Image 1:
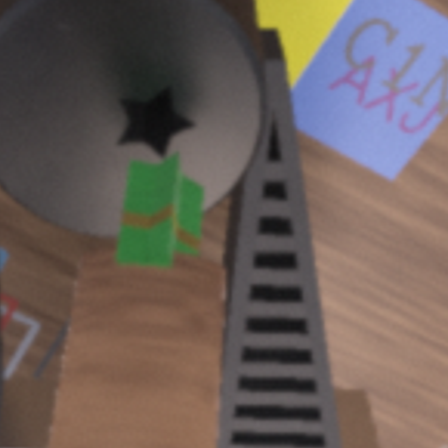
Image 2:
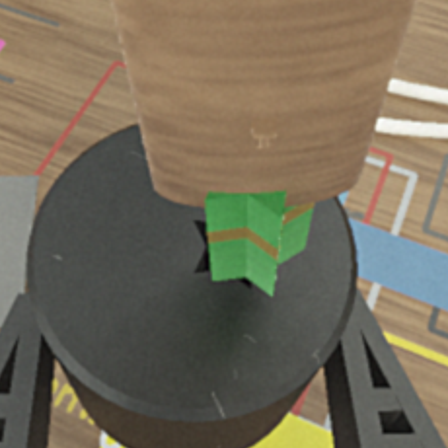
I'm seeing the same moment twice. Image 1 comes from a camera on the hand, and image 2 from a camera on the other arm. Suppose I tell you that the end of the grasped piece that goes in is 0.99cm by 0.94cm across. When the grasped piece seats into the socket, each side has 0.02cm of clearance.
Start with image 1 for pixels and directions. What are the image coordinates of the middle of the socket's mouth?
(153, 123)
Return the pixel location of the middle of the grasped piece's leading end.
(162, 182)
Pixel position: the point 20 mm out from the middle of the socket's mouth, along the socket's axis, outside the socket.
(155, 225)
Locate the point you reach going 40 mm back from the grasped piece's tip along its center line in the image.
(135, 425)
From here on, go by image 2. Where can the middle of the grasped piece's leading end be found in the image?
(253, 252)
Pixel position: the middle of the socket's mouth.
(233, 245)
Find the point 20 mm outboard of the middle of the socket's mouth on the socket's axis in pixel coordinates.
(250, 151)
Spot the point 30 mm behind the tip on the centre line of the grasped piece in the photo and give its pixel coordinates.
(260, 73)
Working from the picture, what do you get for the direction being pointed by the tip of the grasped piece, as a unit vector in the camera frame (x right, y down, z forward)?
[0.05, 0.46, 0.88]
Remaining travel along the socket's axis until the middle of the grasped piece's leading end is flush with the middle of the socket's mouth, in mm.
6.7 mm
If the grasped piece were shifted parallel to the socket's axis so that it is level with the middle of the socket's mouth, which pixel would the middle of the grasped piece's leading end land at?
(246, 277)
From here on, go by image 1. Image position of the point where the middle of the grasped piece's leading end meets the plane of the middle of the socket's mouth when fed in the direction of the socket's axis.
(161, 150)
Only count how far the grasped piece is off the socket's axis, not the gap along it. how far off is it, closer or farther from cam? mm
farther, 3.9 mm
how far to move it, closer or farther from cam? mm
closer, 3.9 mm
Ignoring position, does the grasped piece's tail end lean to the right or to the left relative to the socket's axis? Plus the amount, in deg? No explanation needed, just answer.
left, 5 degrees
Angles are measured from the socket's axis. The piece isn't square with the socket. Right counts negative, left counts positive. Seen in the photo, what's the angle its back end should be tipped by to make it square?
-5°
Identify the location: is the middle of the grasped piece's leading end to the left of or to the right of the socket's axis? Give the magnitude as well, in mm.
right, 1.0 mm
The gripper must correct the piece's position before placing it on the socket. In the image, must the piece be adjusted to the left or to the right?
To the left
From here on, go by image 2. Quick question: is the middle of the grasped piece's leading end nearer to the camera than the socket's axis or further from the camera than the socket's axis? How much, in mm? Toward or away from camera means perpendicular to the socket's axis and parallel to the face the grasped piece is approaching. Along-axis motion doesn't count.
nearer, 3.4 mm
